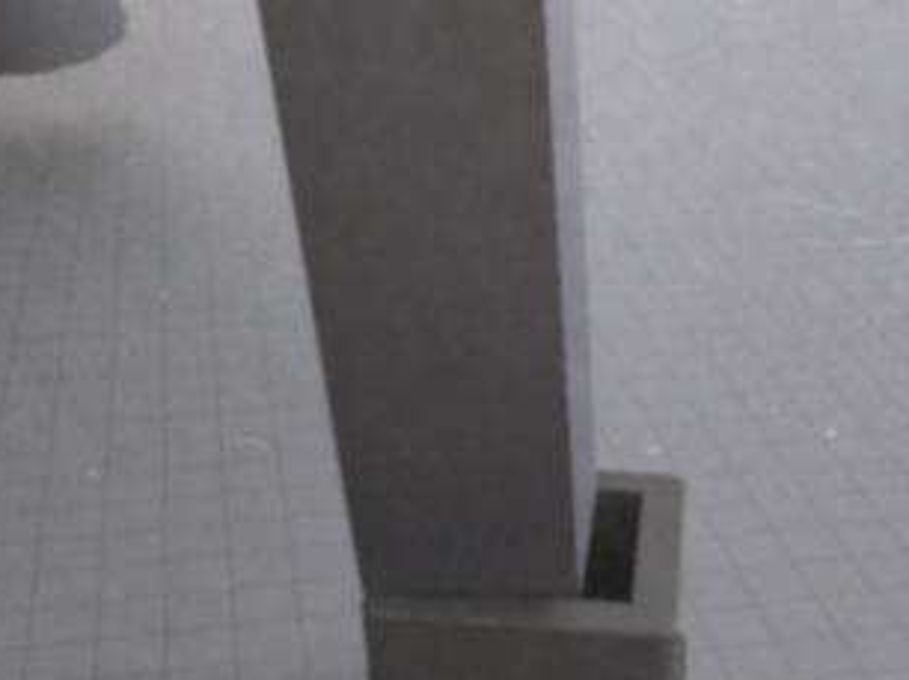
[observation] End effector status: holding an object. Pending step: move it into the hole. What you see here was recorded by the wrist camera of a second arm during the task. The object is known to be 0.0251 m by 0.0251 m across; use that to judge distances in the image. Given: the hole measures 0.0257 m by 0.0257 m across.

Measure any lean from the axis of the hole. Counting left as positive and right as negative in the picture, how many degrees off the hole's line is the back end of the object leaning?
4°
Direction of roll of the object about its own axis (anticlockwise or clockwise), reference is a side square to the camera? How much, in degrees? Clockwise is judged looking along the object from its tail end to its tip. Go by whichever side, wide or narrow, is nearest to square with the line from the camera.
clockwise, 11°
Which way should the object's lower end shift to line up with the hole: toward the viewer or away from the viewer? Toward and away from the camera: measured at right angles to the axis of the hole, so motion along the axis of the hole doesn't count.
away
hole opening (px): (534, 537)
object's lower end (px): (485, 542)
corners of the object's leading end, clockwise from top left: (408, 493), (589, 493), (572, 597), (371, 595)
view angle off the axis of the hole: 58°
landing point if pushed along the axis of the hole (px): (485, 549)
